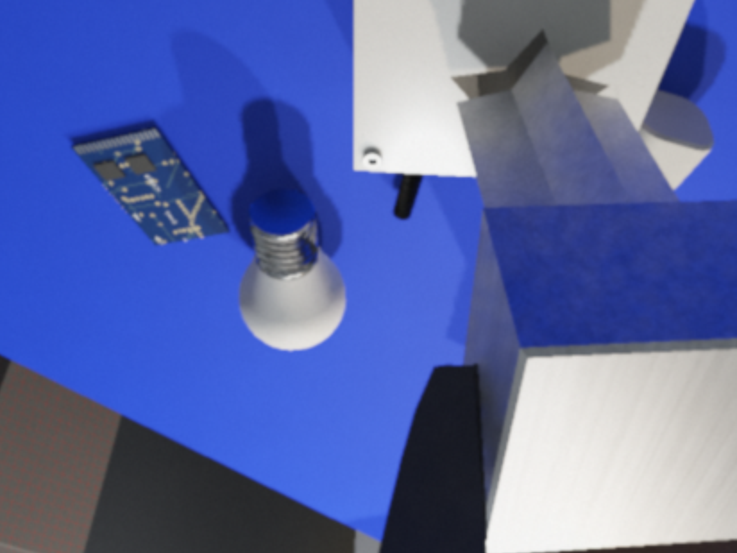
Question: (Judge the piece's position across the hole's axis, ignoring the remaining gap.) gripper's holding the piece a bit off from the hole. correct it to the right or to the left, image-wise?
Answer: to the left
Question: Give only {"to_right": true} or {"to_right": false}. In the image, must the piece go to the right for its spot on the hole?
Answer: {"to_right": false}
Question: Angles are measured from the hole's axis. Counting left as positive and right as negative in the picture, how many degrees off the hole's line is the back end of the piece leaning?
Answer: -8°
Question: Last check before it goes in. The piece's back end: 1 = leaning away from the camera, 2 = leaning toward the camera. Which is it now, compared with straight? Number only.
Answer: 2
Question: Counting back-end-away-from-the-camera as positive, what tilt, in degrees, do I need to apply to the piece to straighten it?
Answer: 8 degrees
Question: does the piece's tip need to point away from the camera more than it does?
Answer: no
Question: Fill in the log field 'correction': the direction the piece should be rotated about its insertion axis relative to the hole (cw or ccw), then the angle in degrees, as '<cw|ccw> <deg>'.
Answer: cw 2
